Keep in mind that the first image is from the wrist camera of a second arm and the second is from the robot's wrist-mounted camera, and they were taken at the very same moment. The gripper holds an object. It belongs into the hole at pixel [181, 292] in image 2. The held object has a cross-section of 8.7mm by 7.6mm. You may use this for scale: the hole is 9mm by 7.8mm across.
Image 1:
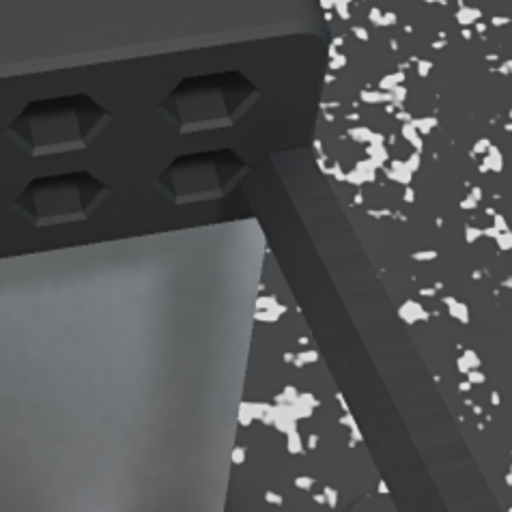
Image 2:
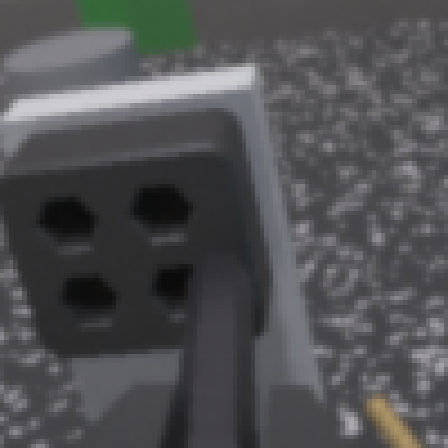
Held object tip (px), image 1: [278, 172]
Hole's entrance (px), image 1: [201, 176]
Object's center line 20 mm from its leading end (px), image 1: [361, 336]
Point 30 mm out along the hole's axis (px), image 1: [276, 456]
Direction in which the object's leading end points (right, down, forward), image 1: [-0.30, -0.70, 0.65]
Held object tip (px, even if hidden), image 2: [220, 277]
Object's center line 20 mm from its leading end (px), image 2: [218, 336]
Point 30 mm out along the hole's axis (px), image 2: [146, 414]
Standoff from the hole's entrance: 2.8 mm
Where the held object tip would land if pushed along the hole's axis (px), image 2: [222, 268]
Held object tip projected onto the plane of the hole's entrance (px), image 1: [271, 148]
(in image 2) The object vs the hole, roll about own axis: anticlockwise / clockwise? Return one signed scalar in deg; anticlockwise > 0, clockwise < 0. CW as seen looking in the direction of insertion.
-9.7
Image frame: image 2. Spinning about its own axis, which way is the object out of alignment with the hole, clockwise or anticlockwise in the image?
It's out clockwise.
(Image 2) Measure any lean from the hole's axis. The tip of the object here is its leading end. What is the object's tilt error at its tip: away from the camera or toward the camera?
The tip is off by 9.0° away from the camera.
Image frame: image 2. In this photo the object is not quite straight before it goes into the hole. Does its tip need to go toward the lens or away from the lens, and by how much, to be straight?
Toward the lens, 9.0°
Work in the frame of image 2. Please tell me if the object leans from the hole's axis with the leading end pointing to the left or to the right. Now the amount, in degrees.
3.6° left
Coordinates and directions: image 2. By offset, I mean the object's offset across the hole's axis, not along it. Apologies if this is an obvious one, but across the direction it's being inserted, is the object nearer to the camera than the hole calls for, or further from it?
nearer
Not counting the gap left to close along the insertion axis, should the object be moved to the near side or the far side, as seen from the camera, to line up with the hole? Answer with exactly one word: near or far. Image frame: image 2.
far
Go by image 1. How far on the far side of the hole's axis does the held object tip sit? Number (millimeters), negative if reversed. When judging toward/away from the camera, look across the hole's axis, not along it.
-1.7
